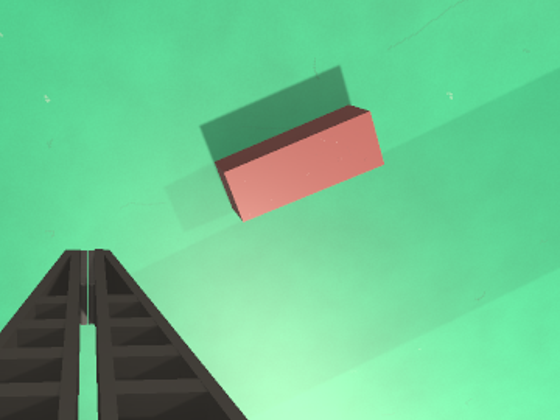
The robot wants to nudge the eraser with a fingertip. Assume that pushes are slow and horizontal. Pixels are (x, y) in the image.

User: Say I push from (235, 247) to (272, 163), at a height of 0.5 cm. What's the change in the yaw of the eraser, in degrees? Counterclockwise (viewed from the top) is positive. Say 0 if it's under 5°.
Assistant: -31
